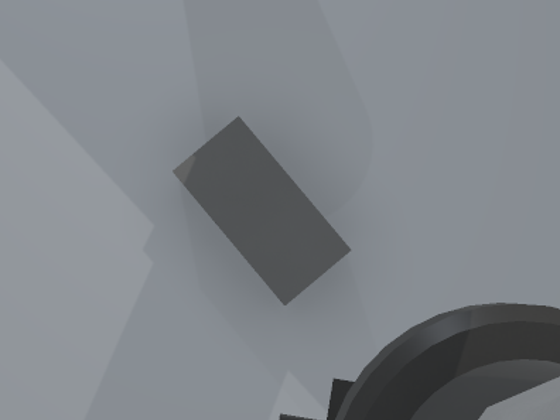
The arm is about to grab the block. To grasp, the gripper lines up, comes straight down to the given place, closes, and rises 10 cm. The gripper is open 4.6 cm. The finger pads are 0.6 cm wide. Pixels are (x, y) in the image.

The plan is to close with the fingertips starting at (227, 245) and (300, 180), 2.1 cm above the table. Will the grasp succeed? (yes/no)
yes
